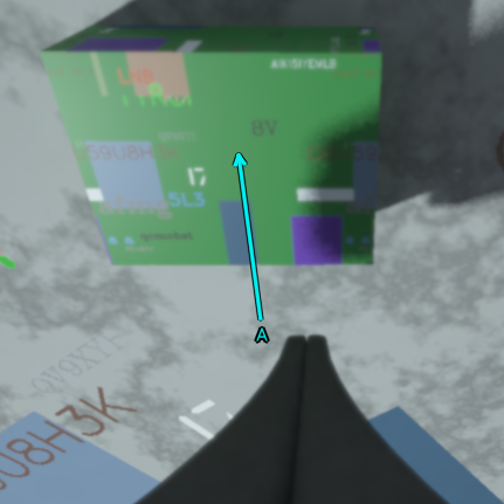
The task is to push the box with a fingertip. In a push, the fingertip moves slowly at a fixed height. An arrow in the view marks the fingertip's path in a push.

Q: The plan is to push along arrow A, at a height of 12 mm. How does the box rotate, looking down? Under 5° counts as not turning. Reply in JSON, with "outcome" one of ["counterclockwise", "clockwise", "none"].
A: {"outcome": "none"}
